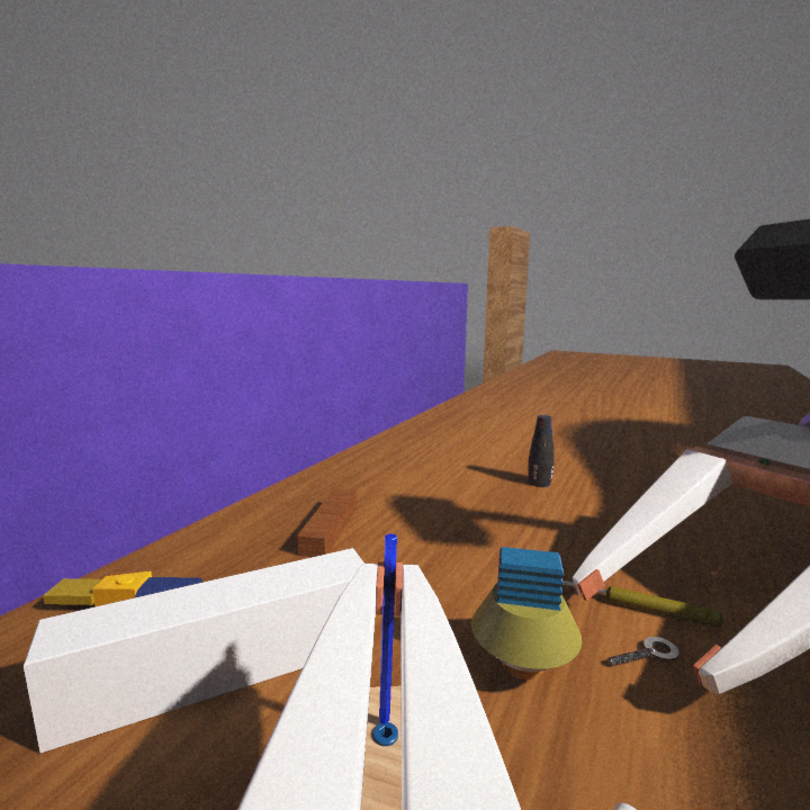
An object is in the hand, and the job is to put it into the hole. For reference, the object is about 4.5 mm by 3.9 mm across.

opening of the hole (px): (385, 731)
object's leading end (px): (384, 719)
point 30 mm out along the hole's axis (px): (385, 664)
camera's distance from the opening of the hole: 22.6 cm
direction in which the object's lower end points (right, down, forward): [-0.04, 0.96, 0.26]
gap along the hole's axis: 0 mm
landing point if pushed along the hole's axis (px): (384, 720)

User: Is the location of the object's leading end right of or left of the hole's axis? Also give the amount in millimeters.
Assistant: left, 1 mm

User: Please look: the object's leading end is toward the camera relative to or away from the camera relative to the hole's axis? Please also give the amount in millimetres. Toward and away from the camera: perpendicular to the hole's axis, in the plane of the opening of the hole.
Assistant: away, 5 mm

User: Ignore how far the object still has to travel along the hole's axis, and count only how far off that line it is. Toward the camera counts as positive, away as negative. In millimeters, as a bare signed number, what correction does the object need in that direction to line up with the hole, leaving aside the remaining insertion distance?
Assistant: 5

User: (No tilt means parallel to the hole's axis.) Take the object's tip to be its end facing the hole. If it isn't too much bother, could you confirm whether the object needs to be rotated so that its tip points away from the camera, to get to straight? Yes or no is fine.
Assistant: No

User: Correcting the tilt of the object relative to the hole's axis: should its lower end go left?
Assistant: no

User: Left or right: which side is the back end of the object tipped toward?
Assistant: Right
